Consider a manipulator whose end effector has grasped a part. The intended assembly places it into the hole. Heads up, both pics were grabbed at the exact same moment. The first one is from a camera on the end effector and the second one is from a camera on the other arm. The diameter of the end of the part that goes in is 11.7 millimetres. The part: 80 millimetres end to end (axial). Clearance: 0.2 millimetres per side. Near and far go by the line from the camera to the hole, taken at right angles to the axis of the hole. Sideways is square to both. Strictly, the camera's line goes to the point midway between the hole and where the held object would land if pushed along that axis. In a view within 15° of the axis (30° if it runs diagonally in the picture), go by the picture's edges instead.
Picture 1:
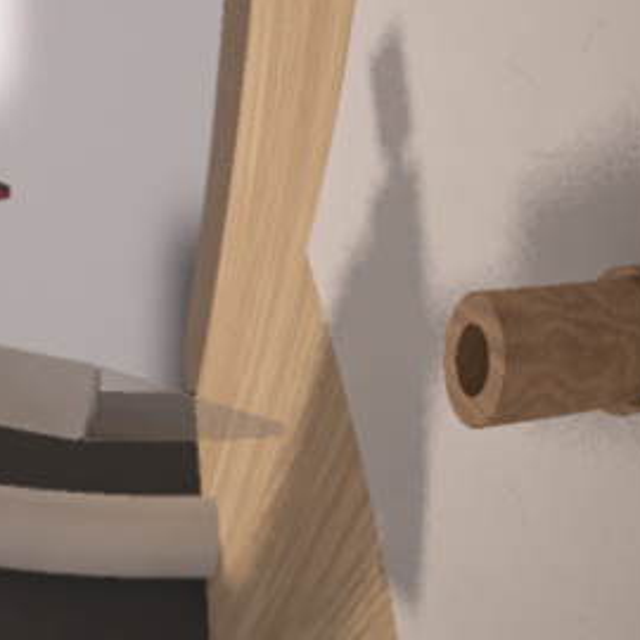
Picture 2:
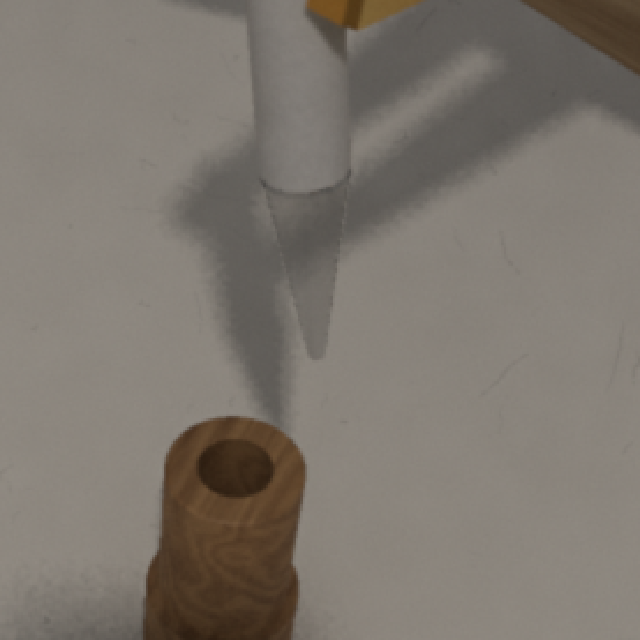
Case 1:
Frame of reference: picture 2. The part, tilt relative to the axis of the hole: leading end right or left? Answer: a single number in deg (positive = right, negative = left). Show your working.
Leading end at (316, 354)
50 mm back along its center line: (297, 35)
If it were straight, that would be at (362, 63)
The difference has a component of 68.4 px left
At about 8.4 px/mm, that's 68.4 / 8.4 = 8.1 mm
Its rear end leans asin(8.1 / 50) = 9° that way, so its leading end points right
Final answer: 9

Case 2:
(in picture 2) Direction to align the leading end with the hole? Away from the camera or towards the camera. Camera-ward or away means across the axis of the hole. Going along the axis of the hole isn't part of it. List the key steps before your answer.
Picture 2: leading end at (316, 354), hole at (235, 468)
Picture 1: leading end at (281, 429), hole at (471, 360)
Let g be the gap along the axis, d the offset away from picture 2's camera, and s the offset to the right in picture 2
s ≈ 9.7 mm
In picture 2 it looks 17.0 mm out along the axis: 0.64 g + 0.77 d - 0.02 s = 17.0
In picture 1 it looks 29.6 mm out along the axis: 0.88 g - 0.47 d + 0.07 s = 29.6
Solving: g = 31.0 mm, d = -3.5 mm
Final answer: Away

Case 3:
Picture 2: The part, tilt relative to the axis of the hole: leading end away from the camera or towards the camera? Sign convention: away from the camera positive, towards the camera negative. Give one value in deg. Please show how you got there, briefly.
Leading end at (316, 354)
50 mm back along its center line: (297, 35)
If it were straight, that would be at (362, 63)
The difference has a component of 29.3 px away from the camera
At about 5.38 px/mm, that's 29.3 / 5.38 = 5.4 mm
Its rear end leans asin(5.4 / 50) = 6° that way, so its leading end points towards the camera
Final answer: -6

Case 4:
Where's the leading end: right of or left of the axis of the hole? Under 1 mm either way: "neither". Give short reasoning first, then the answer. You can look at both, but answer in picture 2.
Leading end at (316, 354), hole at (235, 468)
Gap along the axis ≈ 31.0 mm
Pushed straight in, it lands at (295, 492)
Its miss has a component of 62.7 px right
Scale that way ≈ 6.43 px/mm
Offset = 62.7 / 6.43 = 9.8 mm
Final answer: Right
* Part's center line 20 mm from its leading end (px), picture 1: (159, 413)
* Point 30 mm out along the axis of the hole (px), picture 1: (297, 371)
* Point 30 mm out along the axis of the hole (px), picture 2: (250, 334)
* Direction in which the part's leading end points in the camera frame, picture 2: [0.18, 0.66, 0.73]
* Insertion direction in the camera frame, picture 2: [0.04, 0.56, 0.83]
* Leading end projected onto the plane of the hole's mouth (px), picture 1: (458, 416)

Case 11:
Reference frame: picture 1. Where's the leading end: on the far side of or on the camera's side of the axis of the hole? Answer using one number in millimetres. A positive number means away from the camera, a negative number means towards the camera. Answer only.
5.2

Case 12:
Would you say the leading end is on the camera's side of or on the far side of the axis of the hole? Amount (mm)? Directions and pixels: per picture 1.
5.2 mm to the far side
